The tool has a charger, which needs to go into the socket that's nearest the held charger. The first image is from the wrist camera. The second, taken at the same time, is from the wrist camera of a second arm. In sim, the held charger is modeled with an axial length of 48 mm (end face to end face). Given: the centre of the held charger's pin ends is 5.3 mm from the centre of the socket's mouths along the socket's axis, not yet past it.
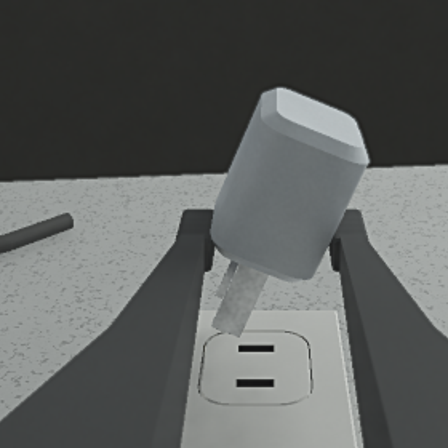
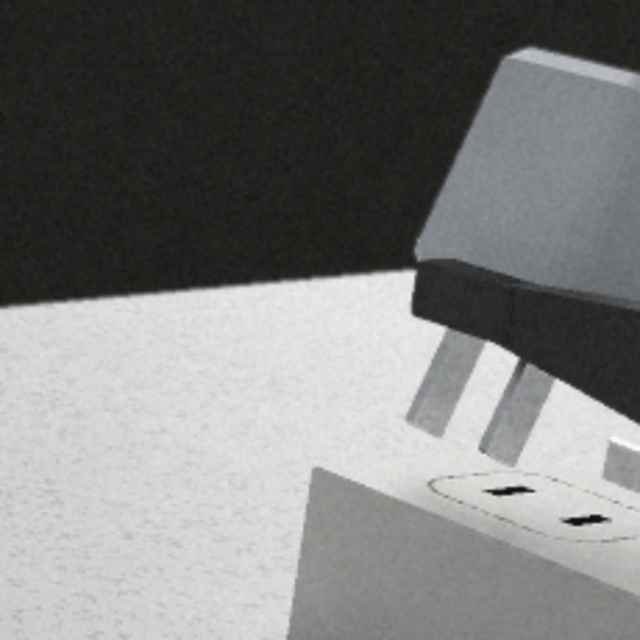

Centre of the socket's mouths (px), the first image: (256, 365)
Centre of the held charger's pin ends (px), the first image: (226, 315)
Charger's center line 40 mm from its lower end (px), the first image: (302, 150)
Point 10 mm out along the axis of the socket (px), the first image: (255, 320)
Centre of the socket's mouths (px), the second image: (547, 505)
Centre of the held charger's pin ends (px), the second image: (458, 445)
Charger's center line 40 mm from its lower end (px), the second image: (596, 149)
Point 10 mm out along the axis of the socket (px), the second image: (561, 427)
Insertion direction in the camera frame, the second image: [-0.12, 0.94, 0.32]
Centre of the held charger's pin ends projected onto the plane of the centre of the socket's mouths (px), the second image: (451, 485)
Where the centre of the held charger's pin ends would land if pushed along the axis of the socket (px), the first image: (227, 338)
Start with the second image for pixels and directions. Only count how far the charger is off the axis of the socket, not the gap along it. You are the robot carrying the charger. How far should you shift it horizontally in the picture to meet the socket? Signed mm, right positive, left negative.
+12.1 mm
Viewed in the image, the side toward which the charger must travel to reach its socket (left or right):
Right
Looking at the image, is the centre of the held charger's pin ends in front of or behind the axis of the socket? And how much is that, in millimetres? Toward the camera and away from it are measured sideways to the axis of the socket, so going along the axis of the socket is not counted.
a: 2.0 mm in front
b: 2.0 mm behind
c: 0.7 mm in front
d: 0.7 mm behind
b
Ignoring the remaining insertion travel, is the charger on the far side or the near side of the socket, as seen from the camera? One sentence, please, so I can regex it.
It is on the far side.
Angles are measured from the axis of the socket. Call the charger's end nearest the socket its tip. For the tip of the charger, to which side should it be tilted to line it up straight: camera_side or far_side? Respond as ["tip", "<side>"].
["tip", "far_side"]
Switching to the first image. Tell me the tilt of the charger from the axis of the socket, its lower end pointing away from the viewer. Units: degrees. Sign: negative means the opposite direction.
2
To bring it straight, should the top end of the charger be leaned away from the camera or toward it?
Lean it 2 degrees away from the camera.
